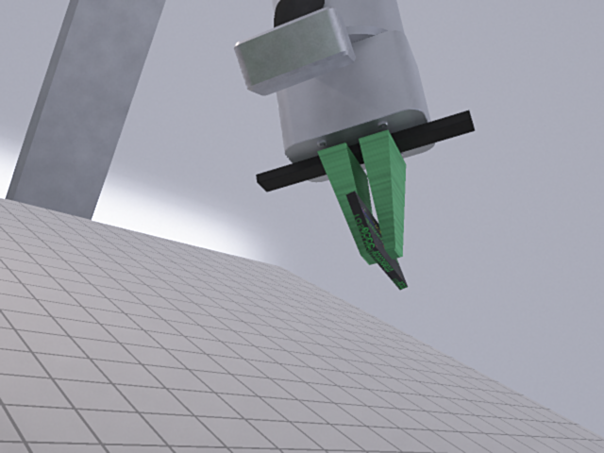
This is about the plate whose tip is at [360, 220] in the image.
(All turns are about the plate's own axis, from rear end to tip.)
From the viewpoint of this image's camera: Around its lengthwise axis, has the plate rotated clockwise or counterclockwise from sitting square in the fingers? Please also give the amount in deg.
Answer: counterclockwise, 9°

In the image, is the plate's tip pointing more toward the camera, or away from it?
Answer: toward
